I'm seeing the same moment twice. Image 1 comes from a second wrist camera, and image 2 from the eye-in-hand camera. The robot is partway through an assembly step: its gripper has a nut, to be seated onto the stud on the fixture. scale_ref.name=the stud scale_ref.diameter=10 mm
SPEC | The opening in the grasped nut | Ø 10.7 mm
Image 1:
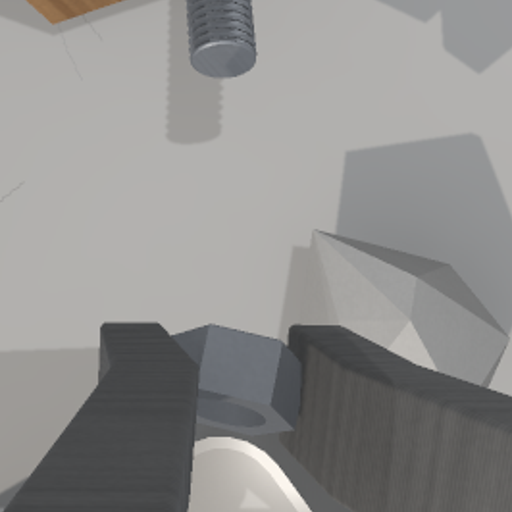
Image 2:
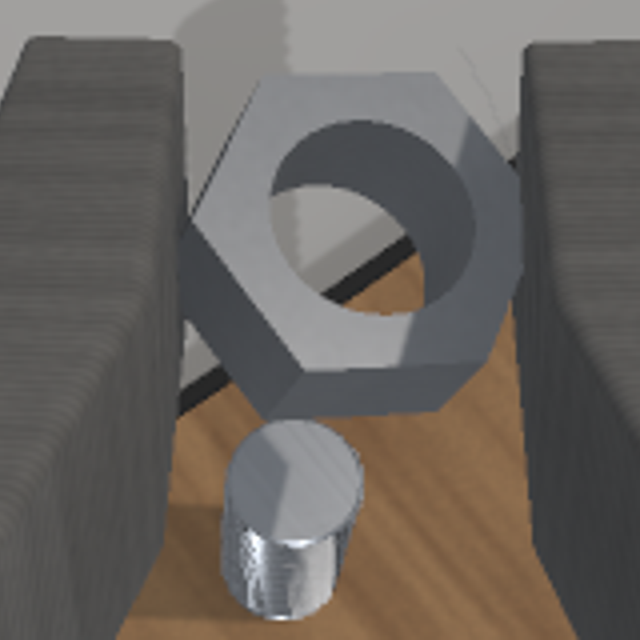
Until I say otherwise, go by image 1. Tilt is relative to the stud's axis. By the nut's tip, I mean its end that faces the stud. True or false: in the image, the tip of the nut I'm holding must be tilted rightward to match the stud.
False
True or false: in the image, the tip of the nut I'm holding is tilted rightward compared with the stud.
True
